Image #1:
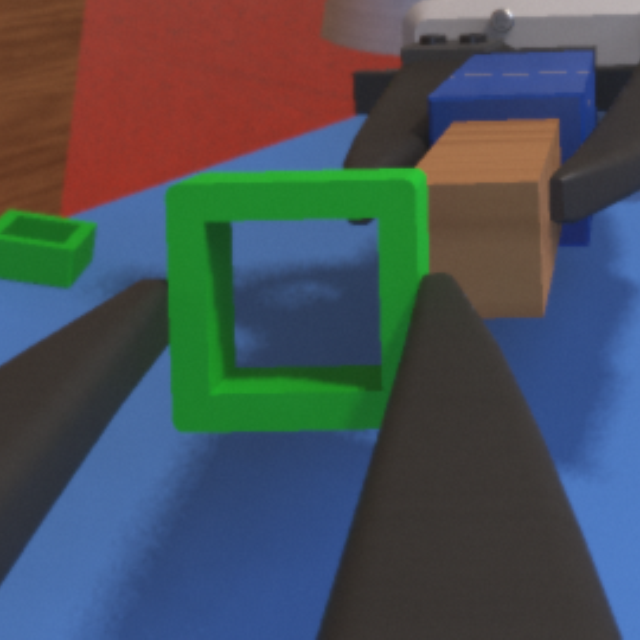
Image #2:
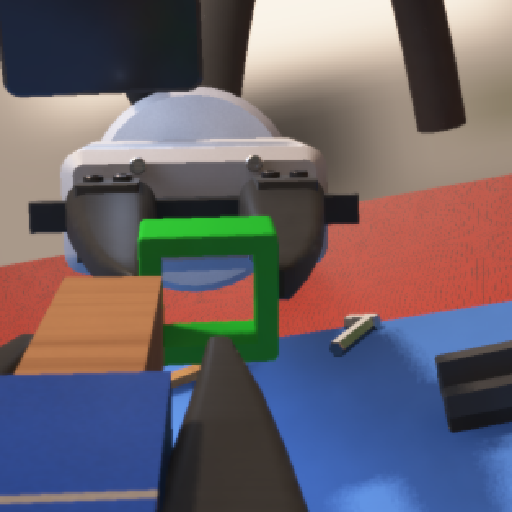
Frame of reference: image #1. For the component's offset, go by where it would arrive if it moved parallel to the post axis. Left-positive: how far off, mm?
15.0 mm
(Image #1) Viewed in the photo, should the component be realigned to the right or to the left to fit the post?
Right
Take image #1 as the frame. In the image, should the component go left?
No
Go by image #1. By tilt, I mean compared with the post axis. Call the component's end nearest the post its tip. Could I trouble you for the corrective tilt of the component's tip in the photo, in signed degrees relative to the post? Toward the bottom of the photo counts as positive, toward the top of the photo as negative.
-4°
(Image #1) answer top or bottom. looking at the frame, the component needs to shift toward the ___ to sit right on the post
top
